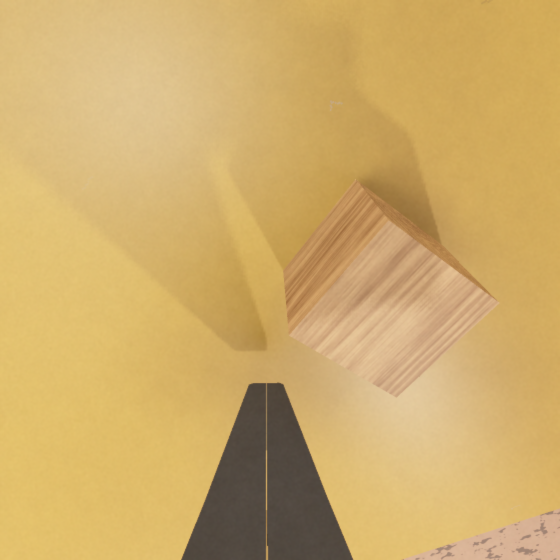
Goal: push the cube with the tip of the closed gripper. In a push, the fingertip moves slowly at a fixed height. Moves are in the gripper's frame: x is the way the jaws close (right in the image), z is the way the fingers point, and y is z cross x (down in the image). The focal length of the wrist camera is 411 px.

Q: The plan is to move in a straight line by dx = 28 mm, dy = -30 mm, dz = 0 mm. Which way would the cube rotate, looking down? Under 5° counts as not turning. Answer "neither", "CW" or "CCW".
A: CCW

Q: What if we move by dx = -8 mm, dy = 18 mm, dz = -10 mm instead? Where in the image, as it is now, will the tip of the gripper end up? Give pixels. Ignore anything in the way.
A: [240, 452]

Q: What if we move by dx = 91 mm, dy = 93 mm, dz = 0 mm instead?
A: [476, 549]

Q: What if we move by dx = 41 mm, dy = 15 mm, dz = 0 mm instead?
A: [386, 420]
